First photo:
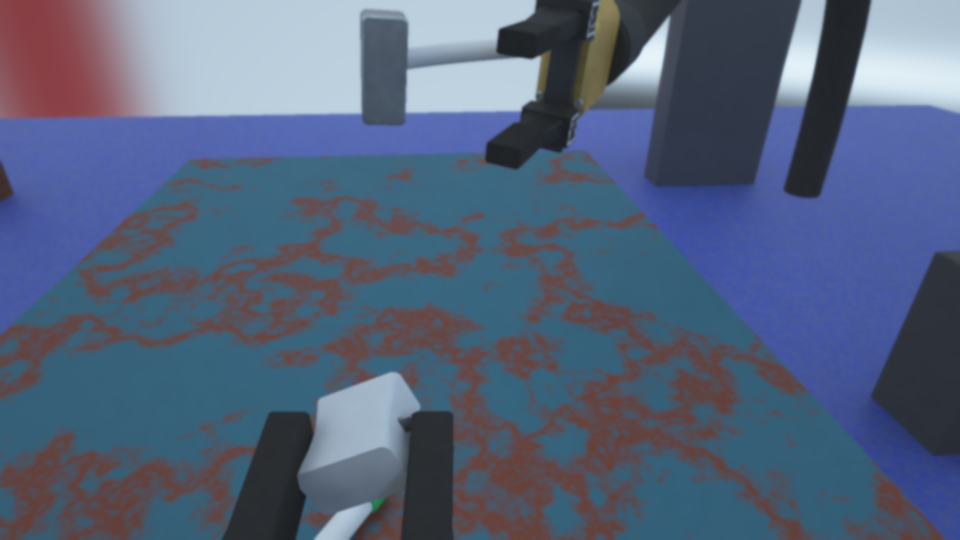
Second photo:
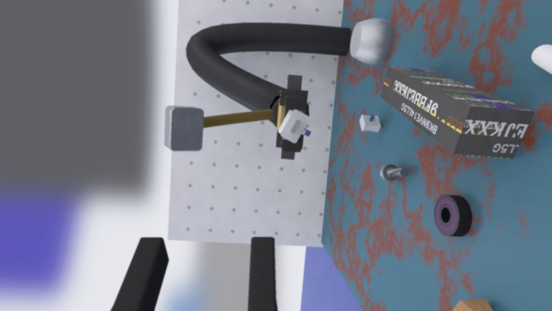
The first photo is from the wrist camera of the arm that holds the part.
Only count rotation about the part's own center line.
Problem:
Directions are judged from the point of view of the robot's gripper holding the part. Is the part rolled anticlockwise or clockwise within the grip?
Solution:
anticlockwise
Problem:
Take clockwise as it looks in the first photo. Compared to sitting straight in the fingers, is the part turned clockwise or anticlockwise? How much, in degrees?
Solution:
24 degrees anticlockwise
